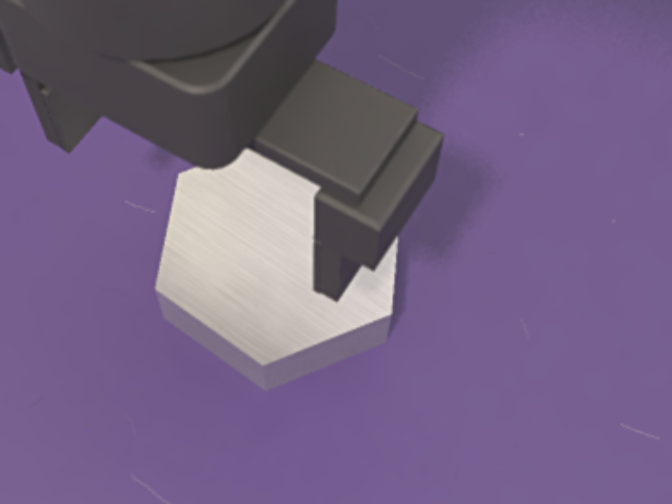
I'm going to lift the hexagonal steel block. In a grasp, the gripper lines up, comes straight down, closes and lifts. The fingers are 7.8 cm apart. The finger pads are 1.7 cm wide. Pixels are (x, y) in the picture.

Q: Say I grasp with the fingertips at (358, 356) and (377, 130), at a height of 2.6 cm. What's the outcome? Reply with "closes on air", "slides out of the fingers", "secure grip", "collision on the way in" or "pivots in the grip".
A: closes on air
